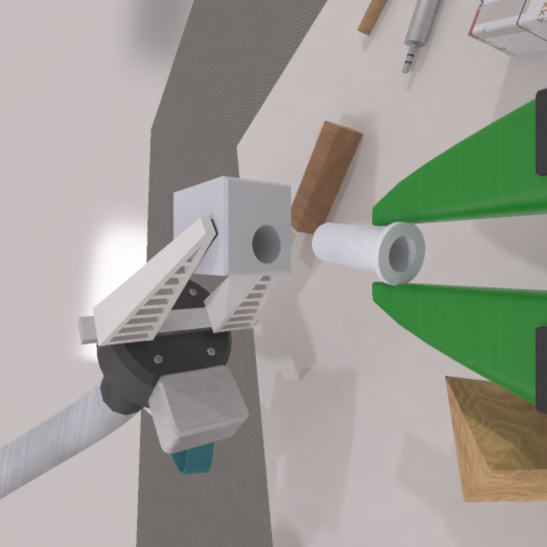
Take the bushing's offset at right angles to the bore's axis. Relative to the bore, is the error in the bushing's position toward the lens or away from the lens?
Away from the lens
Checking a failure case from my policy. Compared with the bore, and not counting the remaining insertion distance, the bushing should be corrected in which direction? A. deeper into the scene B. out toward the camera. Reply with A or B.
B
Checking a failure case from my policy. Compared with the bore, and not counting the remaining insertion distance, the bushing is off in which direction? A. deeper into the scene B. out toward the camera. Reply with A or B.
A
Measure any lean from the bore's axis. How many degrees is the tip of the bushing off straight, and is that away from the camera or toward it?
7.8°, away from the camera
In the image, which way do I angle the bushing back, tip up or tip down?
Tip down
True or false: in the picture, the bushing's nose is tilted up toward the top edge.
True
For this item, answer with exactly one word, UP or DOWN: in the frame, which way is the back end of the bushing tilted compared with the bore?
DOWN
